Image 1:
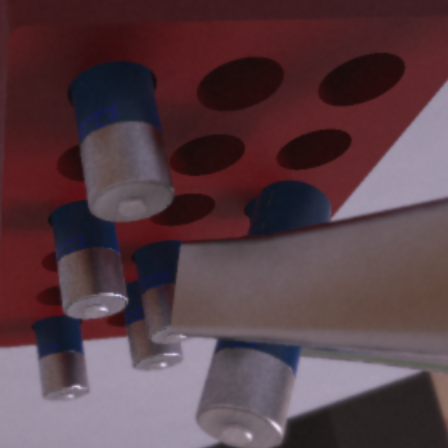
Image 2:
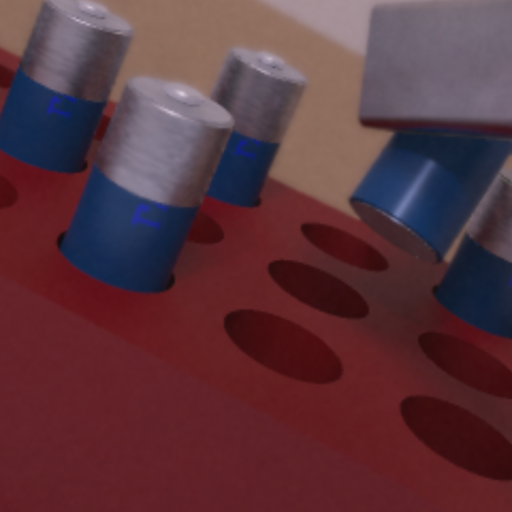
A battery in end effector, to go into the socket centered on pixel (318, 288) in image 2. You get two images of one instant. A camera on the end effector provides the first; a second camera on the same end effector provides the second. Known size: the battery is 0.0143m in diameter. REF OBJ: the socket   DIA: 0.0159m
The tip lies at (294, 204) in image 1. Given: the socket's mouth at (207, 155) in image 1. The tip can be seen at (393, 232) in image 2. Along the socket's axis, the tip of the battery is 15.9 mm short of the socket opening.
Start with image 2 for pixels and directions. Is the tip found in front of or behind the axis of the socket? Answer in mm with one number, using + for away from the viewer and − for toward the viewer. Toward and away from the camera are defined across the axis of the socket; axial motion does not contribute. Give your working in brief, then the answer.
Image 2: tip at (393, 232), socket at (318, 288)
Image 1: tip at (294, 204), socket at (207, 155)
Let g be the gap along the axis, d the offset away from image 2's camera, and s the offset to the right in image 2
s ≈ 6.0 mm
In image 2 it looks 10.4 mm out along the axis: 0.94 g + 0.34 d - 0.01 s = 10.4
In image 1 it looks 14.3 mm across the axis (right is positive): -0.94 d + 0.33 s = 14.3
Solving: g = 15.9 mm, d = -13.1 mm
Answer: -13.1
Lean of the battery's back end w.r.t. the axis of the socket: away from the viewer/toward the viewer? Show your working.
If it were straight, the battery would be seen about 74° from end-on
It's seen about 102° from end-on
Its back end leans 102 - 74 = 28° away from the viewer, so its tip points toward the viewer
Answer: Away
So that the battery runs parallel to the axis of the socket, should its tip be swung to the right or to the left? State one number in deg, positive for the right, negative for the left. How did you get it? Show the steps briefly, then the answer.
Tip at (393, 232)
10 mm back along its center line: (434, 170)
If it were straight, that would be at (424, 163)
The difference has a component of 12.3 px to the right
At about 7.89 px/mm, that's 12.3 / 7.89 = 1.6 mm
Its back end leans asin(1.6 / 10) = 9° that way, so its tip points to the left
Answer: 9
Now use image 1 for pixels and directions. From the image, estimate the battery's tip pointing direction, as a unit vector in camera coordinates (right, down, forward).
[0.31, -0.78, 0.54]
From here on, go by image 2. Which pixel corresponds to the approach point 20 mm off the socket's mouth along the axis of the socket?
(374, 164)
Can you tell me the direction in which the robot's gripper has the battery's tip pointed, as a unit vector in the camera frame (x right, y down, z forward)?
[-0.57, 0.78, -0.26]
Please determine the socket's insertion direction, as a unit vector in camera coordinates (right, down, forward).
[-0.38, 0.91, 0.18]
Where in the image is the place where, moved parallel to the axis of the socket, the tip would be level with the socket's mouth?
(343, 339)
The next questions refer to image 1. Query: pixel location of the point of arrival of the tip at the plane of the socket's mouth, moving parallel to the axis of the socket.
(276, 135)
